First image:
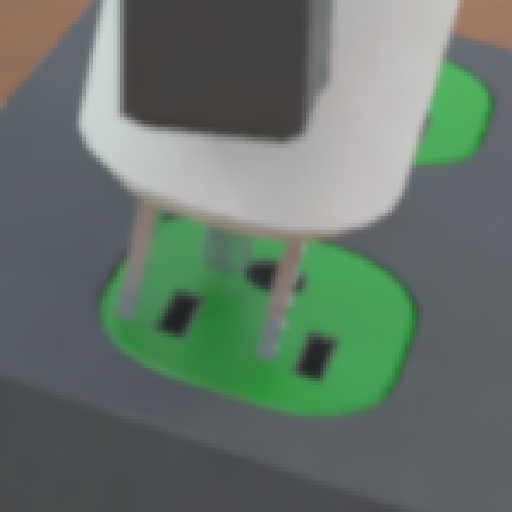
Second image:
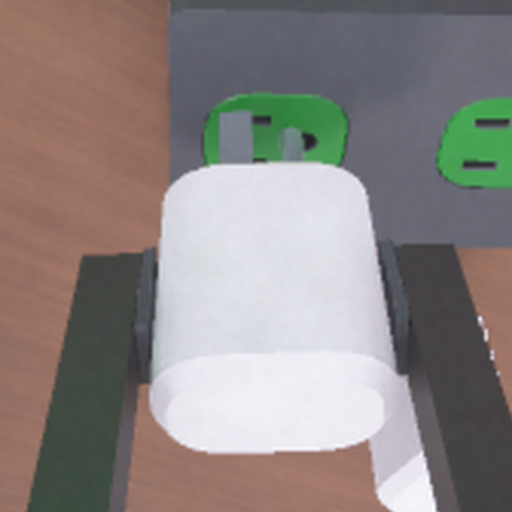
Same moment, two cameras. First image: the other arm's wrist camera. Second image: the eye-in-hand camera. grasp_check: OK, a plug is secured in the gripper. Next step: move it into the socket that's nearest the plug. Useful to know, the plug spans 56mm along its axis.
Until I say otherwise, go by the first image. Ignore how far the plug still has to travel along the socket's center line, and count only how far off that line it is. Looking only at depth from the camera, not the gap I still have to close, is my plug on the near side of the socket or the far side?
It's on the near side.
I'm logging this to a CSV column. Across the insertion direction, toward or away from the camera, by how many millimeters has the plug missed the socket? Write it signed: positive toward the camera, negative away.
2.6
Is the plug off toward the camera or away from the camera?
toward the camera
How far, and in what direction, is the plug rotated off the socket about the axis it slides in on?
4 degrees counterclockwise
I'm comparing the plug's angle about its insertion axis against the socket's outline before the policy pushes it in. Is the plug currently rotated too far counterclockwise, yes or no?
Yes.
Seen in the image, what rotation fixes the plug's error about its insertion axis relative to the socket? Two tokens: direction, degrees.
clockwise 4
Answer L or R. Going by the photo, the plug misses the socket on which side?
L
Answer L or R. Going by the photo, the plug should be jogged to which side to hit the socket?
R
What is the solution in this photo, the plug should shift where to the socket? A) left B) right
B
